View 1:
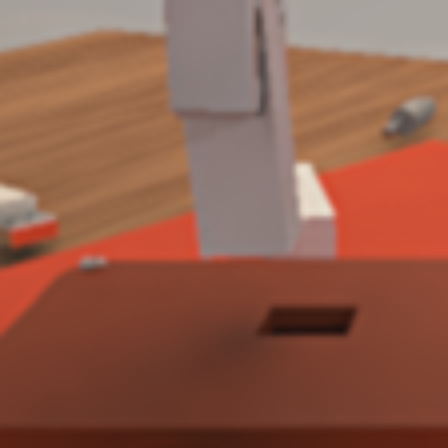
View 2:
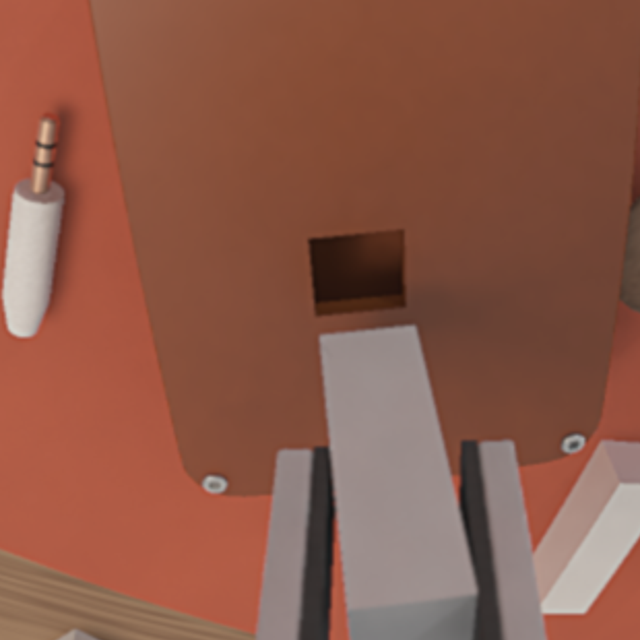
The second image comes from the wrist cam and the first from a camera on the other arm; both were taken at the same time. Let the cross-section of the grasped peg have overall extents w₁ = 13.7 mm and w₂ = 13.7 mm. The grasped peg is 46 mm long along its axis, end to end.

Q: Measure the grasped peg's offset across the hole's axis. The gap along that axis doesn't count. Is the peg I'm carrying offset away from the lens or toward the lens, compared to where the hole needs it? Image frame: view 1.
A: It's offset away from the lens.
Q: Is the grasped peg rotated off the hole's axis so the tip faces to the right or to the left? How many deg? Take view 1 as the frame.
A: Right, 2 deg
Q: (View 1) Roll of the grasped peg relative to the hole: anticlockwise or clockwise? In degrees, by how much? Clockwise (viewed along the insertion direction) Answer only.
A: 0 deg
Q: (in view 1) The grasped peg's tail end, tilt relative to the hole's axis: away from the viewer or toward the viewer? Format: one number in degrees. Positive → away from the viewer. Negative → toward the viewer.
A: 0
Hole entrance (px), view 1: (308, 319)
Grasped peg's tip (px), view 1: (253, 243)
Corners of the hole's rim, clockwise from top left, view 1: (271, 305), (359, 305), (348, 335), (255, 335)
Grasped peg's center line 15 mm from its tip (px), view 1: (241, 149)
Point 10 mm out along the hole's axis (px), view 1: (304, 260)
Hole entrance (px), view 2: (358, 274)
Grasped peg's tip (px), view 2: (369, 366)
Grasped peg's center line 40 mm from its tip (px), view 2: (405, 590)
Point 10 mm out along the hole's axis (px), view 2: (365, 311)
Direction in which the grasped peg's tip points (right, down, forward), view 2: [-0.04, -0.47, 0.88]
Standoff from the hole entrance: 12.8 mm
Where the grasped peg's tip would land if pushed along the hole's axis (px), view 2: (360, 315)
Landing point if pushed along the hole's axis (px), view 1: (259, 319)
